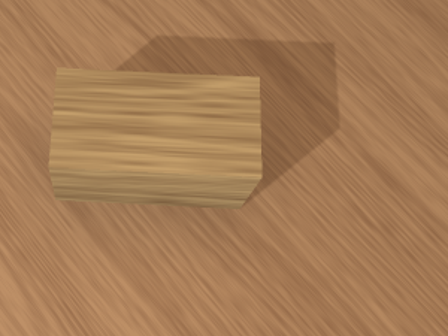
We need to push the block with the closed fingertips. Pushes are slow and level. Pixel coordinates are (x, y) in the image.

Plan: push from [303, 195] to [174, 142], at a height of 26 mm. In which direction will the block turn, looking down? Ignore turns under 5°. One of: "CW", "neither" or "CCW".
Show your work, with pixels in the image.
In the image, it goes mostly left.
The center of mass is at [152, 141]. Projected to the push's height, it's at [153, 134].
The push's line passes through the center of mass.
Pushing left, through the center of mass, slides it with almost no turn.
Answer: neither
